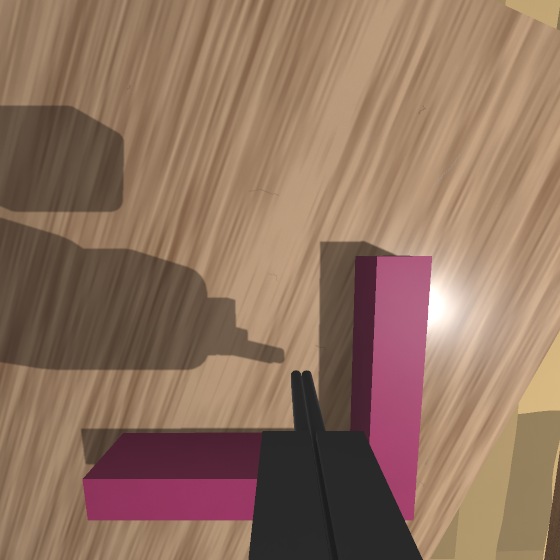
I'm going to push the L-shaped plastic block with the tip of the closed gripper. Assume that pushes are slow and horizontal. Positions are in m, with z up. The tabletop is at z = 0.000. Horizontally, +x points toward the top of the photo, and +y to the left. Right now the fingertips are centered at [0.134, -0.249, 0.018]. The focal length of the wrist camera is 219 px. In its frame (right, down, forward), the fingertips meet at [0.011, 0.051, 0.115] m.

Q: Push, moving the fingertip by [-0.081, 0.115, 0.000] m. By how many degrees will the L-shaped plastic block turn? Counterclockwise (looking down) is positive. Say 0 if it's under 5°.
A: 13

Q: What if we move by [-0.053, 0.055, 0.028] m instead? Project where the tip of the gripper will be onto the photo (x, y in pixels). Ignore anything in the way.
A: [175, 531]
